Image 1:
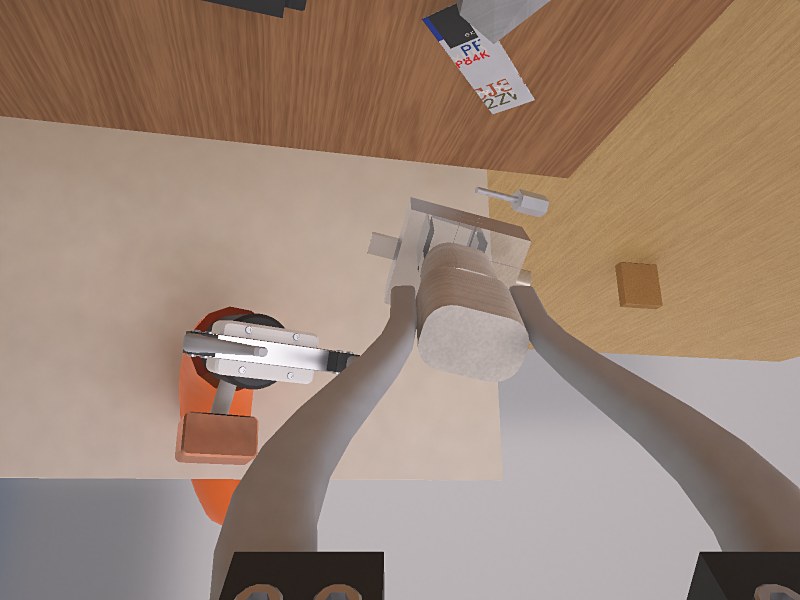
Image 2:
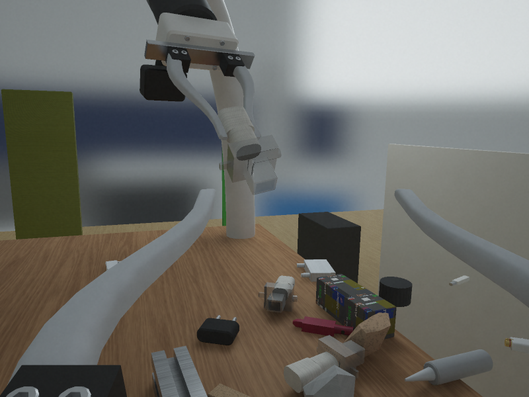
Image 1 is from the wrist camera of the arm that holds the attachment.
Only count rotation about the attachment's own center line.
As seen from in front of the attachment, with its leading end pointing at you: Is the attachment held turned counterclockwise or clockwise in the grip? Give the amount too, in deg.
counterclockwise, 15.2°
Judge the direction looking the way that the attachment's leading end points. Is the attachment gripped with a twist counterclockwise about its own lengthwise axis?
no
